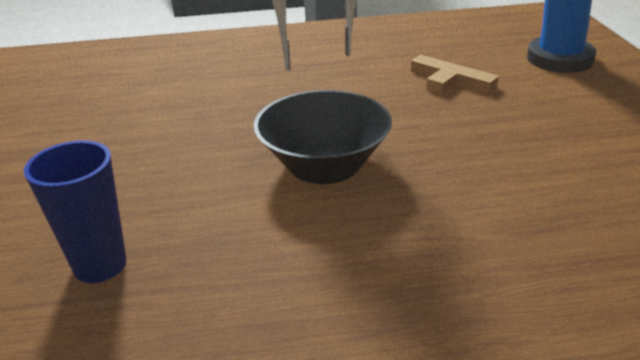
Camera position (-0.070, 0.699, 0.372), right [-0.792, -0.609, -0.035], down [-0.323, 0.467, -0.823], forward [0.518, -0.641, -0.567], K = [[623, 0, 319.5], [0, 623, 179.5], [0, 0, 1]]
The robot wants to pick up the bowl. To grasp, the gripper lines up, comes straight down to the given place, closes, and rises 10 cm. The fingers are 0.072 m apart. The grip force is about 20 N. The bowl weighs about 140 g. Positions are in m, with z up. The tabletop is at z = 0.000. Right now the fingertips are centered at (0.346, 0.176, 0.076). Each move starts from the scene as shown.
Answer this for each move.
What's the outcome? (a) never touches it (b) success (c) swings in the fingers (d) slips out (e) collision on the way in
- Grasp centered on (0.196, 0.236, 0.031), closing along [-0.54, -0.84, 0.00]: e
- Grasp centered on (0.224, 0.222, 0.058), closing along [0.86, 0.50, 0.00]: a
